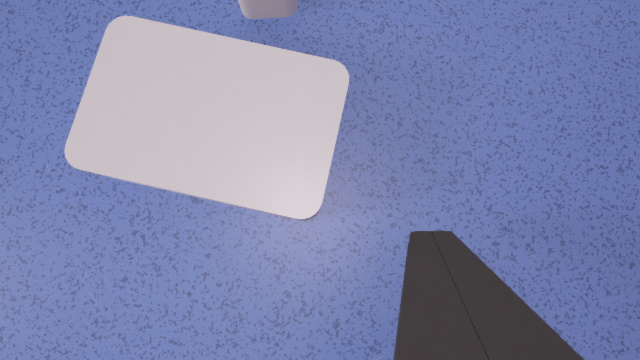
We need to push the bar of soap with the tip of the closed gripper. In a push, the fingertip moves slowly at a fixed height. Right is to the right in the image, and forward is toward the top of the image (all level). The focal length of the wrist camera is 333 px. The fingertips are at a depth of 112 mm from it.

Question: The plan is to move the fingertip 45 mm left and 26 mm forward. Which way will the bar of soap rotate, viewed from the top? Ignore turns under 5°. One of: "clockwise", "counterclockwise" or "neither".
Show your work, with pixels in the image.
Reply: The push goes from [427, 237] to [294, 161].
In the image, it goes mostly left.
The center of mass is at [220, 124]. Projected to the push's height, it's at [213, 117].
The push's line passes through the center of mass.
Pushing left, through the center of mass, slides it with almost no turn.
Answer: neither

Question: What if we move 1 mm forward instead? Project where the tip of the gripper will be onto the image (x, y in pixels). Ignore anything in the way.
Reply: [427, 234]

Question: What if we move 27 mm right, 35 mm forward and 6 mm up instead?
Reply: [508, 131]

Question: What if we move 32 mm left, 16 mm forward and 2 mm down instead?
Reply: [332, 191]

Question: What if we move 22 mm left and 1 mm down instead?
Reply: [361, 237]

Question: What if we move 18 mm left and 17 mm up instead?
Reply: [386, 239]

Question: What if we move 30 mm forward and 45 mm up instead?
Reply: [491, 100]
